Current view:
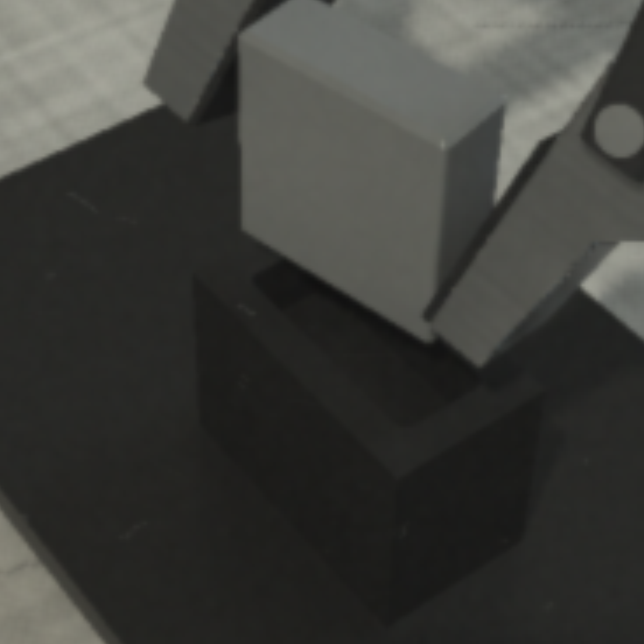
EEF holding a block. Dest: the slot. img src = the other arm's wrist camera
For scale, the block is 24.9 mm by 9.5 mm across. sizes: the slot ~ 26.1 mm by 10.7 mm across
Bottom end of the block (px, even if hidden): (360, 263)
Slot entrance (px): (363, 328)
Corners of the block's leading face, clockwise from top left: (249, 232), (299, 192), (476, 296), (427, 341)
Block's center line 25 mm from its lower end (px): (369, 73)
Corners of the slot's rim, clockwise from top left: (247, 278), (327, 236), (486, 382), (403, 431)
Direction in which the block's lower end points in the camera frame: [0.01, 0.71, 0.70]
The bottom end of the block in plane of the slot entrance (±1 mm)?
No
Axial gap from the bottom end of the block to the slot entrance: 5.4 mm
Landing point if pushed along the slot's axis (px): (359, 300)
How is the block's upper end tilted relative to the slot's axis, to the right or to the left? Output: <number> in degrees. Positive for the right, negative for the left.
0
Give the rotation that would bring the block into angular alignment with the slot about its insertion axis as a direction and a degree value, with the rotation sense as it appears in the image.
clockwise 13 deg
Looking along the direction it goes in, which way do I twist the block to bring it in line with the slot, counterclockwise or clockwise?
Twist it 13° clockwise.
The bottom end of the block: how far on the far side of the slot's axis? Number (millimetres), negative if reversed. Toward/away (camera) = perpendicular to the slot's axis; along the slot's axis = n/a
+4.0
